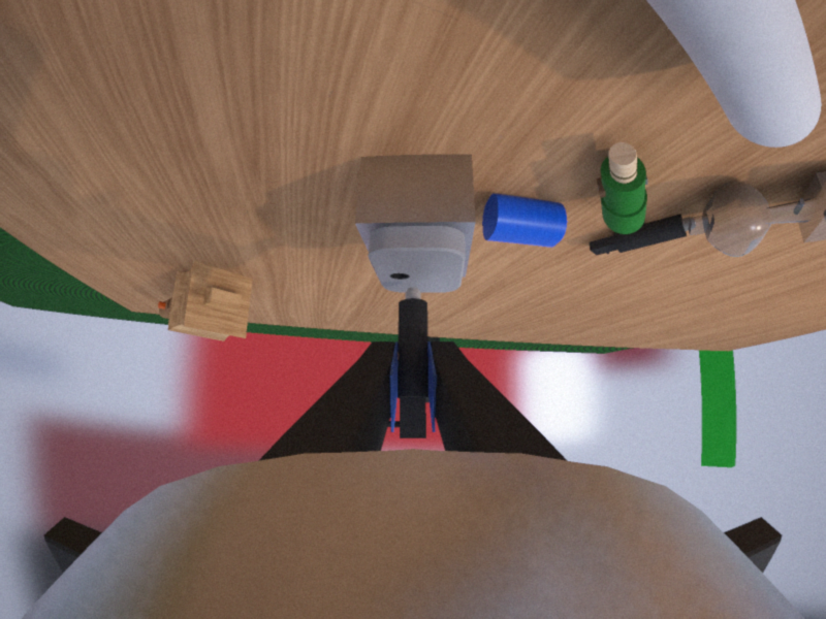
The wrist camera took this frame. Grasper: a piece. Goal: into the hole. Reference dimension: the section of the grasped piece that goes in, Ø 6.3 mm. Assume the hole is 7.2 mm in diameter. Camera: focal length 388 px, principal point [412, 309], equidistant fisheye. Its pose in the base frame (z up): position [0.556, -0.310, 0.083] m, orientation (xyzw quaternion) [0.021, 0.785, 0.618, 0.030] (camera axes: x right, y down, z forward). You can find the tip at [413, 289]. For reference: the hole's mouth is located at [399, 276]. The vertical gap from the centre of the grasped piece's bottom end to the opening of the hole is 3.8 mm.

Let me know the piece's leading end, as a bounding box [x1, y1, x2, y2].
[407, 287, 418, 291]
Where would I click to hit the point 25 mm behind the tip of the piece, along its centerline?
[413, 350]
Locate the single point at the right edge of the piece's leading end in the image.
[418, 289]
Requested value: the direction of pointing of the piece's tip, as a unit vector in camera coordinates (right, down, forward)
[0.00, -0.94, 0.34]
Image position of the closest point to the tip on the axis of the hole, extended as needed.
[399, 285]
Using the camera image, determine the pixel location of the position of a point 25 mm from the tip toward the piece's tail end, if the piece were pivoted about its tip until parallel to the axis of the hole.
[411, 351]
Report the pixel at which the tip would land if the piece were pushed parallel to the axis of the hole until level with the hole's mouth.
[413, 280]
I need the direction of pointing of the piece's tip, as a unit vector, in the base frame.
[0.03, 0.11, -0.99]
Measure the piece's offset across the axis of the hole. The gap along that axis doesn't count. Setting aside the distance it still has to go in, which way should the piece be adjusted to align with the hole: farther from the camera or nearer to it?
Nearer
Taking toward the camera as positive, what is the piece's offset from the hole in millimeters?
-4.4 mm
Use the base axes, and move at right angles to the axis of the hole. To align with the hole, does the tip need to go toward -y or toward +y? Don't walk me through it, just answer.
-y
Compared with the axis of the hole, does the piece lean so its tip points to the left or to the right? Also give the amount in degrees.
left, 1°
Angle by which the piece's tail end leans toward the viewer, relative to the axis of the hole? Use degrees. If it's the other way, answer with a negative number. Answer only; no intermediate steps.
6
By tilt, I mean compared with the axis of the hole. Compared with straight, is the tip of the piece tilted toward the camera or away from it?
The tip is tilted 6° away from the camera.
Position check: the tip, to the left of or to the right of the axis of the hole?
right
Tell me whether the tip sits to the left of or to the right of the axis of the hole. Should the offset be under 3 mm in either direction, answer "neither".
right
